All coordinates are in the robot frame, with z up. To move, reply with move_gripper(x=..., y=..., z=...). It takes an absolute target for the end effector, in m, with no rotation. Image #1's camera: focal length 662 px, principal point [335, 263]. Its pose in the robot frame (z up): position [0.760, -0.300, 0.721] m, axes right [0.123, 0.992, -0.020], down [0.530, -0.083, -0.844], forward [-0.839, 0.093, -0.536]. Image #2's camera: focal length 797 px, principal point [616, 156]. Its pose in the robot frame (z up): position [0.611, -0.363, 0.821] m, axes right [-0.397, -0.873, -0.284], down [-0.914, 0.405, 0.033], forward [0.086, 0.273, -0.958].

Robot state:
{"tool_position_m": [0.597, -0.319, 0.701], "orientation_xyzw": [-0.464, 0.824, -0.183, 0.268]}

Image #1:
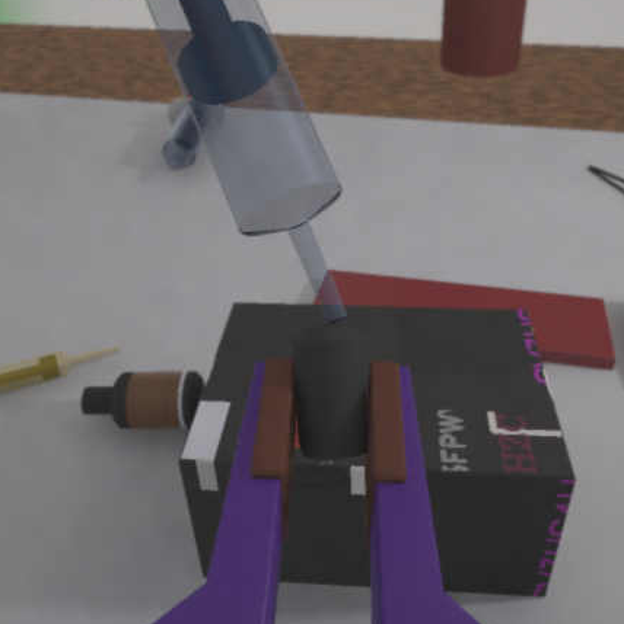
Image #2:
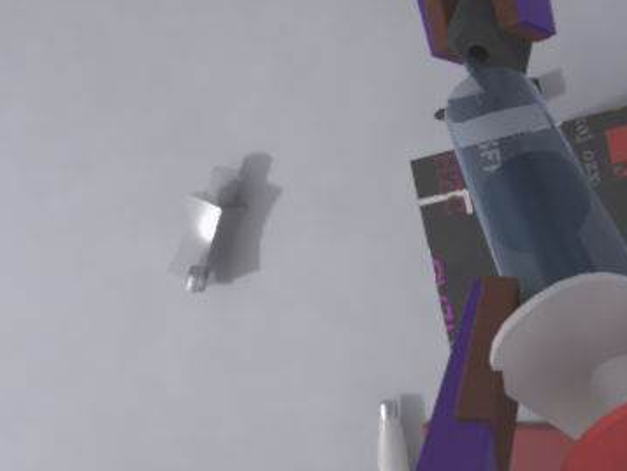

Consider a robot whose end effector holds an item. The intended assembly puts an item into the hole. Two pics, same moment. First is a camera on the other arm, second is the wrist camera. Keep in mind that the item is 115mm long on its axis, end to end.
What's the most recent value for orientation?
[-0.464, 0.824, -0.183, 0.268]
